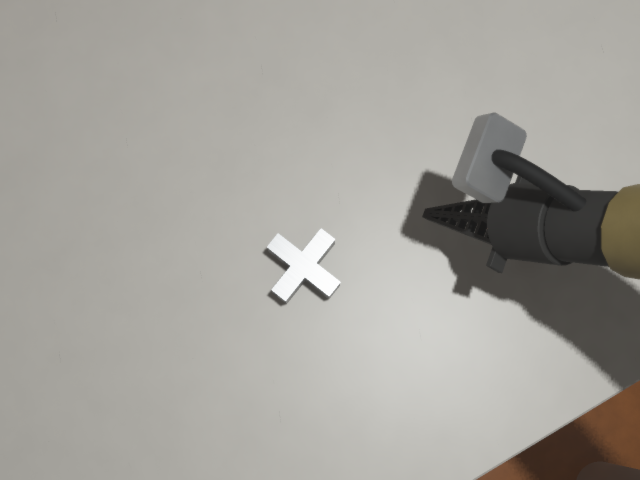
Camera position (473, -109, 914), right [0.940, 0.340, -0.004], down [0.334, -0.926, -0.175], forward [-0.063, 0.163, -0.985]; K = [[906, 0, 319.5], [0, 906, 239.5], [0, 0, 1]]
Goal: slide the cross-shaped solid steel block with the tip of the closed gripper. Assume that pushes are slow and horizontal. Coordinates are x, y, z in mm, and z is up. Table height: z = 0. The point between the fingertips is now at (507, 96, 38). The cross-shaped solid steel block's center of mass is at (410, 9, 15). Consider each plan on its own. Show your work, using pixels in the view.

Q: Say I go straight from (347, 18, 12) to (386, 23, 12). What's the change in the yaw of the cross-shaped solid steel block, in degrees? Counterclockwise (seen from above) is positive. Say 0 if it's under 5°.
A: Center of mass: (303, 266)
Path: (248, 238) to (286, 246)
Looking along the push, its line passes 17 mm left of the center of mass.
Pushing on the left turns it clockwise.
Answer: -15

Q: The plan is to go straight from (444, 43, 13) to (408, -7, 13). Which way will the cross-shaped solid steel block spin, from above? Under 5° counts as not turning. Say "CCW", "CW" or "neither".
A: Center of mass: (303, 266)
Path: (347, 247) to (297, 281)
Looking along the push, its line passes 8 mm left of the center of mass.
Pushing on the left turns it clockwise.
Answer: CW
